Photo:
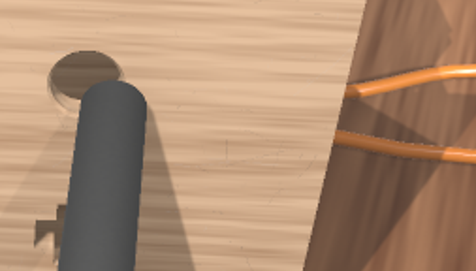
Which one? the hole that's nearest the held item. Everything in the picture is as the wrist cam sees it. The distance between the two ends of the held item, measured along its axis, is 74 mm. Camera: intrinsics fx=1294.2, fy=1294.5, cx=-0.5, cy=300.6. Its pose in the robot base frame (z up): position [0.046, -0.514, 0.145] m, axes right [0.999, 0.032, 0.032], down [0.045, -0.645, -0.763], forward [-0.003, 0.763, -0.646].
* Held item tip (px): (113, 107)
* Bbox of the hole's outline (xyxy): [50, 53, 121, 115]

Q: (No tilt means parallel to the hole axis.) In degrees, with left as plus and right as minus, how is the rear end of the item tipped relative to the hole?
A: +6°
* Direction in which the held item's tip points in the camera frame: [0.13, -0.70, 0.70]
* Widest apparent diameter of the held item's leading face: 67 px
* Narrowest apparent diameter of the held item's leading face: 54 px
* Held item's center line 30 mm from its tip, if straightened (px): (123, 245)

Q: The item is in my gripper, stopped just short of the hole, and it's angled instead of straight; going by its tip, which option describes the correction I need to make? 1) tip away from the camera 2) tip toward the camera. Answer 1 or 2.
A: 1

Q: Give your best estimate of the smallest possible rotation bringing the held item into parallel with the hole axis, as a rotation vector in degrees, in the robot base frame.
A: [-5, 0, 6]

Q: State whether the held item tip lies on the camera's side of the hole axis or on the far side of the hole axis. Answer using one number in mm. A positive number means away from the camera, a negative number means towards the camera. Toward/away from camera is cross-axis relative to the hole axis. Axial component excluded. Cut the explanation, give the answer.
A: 2.4

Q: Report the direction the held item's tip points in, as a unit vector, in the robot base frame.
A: [0.09, 0.99, 0.09]
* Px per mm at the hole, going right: 7.5
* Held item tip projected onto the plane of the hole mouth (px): (112, 99)
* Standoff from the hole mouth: 2.2 mm
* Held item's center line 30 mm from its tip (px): (97, 260)
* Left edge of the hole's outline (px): (50, 88)
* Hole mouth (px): (86, 85)
